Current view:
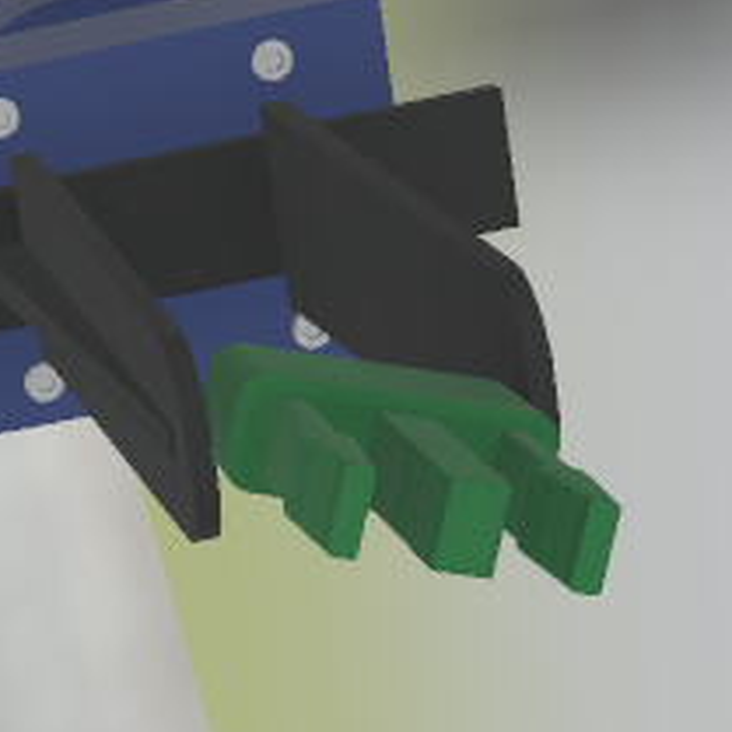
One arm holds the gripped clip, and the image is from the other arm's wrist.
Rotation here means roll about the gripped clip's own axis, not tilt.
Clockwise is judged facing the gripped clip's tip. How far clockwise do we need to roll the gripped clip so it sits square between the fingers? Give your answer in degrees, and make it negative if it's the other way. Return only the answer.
-20

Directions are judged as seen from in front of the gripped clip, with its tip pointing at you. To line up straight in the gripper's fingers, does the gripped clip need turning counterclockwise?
Yes
